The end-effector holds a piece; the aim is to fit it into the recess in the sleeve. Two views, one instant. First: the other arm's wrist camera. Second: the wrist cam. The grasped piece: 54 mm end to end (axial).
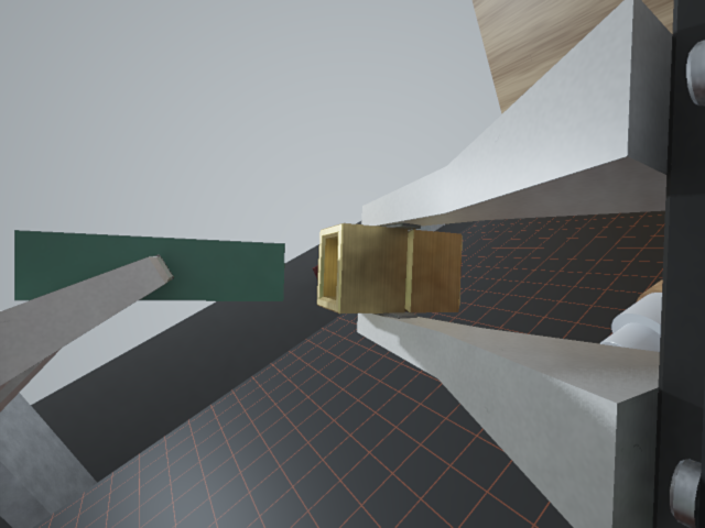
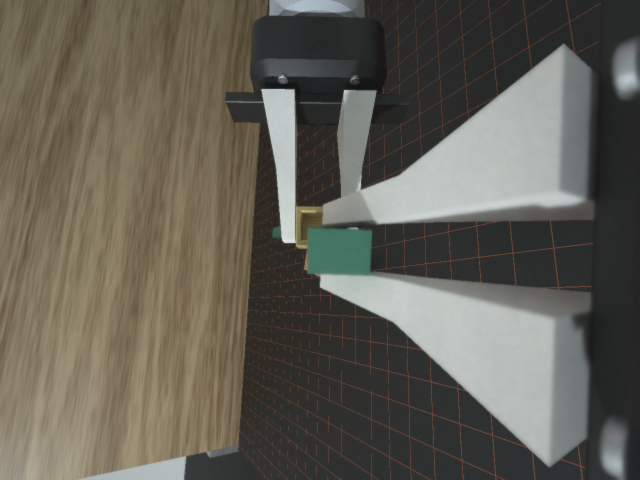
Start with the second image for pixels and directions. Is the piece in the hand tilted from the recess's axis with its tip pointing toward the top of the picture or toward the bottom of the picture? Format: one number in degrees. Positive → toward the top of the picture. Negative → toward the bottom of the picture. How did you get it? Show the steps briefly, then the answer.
Tip at (325, 240)
50 mm back along its center line: (337, 250)
If it were straight, that would be at (335, 229)
The difference has a component of 20.8 px toward the bottom of the picture
At about 4.09 px/mm, that's 20.8 / 4.09 = 5.1 mm
Its rear end leans asin(5.1 / 50) = 6° that way, so its tip points toward the top of the picture
Answer: 6
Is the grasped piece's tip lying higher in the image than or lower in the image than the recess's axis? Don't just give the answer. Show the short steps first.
Tip at (325, 240), recess at (320, 226)
Gap along the axis ≈ 10.4 mm
Pushed straight in, it lands at (323, 241)
Its miss has a component of 15.8 px toward the bottom of the picture
Scale that way ≈ 2.29 px/mm
Offset = 15.8 / 2.29 = 6.9 mm
Answer: lower
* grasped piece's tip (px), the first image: (282, 271)
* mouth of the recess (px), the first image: (328, 267)
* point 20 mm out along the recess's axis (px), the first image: (247, 264)
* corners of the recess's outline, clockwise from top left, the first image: (322, 238), (337, 235), (334, 301), (320, 296)
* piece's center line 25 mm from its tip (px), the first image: (177, 268)
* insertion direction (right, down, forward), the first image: [0.92, 0.04, 0.38]
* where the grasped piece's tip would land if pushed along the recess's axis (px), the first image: (320, 272)
